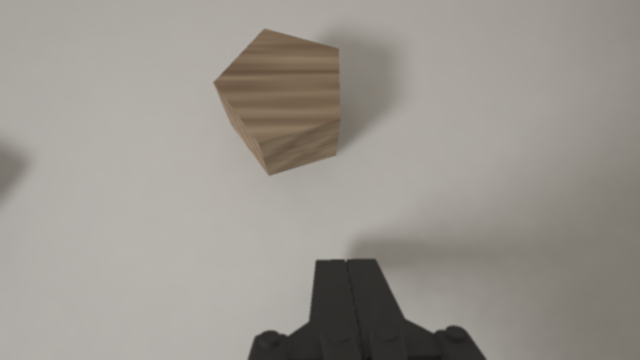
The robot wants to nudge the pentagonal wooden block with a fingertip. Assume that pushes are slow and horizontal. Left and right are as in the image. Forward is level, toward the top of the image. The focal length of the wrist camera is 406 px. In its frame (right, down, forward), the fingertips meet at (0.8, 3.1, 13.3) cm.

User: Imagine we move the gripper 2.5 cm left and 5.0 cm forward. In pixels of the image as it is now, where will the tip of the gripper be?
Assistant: (274, 135)

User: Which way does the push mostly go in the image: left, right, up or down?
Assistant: up

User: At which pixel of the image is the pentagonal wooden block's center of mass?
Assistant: (286, 105)

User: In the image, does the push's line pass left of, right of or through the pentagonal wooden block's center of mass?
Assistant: Left of it

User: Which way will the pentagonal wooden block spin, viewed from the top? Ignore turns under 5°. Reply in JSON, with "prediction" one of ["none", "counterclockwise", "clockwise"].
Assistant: {"prediction": "clockwise"}
